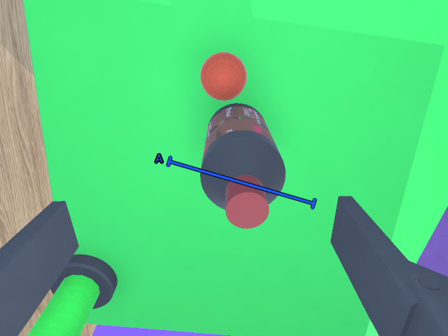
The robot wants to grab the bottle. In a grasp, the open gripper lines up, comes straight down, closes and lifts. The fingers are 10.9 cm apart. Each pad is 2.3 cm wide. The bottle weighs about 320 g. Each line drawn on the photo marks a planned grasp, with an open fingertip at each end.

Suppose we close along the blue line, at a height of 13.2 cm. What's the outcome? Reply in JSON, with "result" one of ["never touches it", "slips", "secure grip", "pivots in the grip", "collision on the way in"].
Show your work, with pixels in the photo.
Open fingertips: [169, 161] and [313, 203]
Way in: clear.
The fingers overlap it by 2.5 cm from their tips.
Width at the pads: 2.8 cm
Once gripped, the pads press on it head-on.
Weight: about 320 g
Center of mass: [239, 154], 0.5 cm horizontally from the middle of where it's gripped
The pads can hold that.
Answer: {"result": "secure grip"}
